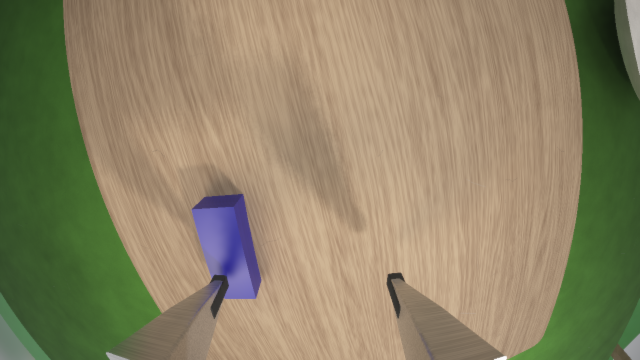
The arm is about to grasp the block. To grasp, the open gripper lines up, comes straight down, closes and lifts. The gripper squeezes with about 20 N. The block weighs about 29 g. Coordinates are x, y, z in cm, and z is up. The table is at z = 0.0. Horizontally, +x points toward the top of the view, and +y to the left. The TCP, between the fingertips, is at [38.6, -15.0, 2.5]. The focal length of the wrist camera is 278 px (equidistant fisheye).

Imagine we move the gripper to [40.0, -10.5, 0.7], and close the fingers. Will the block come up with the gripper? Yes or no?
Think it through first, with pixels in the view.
Open fingertips: [170, 241] and [308, 244]
Their height above the table: 0.7 cm
Way in: clear.
The fingers overlap it by 1.3 cm from their tips.
Width at the pads: 2.5 cm
Once gripped, the pads press on it head-on.
Weight: about 29 g
Center of mass: [229, 249], 0.2 cm horizontally from the middle of where it's gripped
The pads can hold that.
Answer: Yes

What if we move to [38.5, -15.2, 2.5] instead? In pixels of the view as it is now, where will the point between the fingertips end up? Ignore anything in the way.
[309, 283]
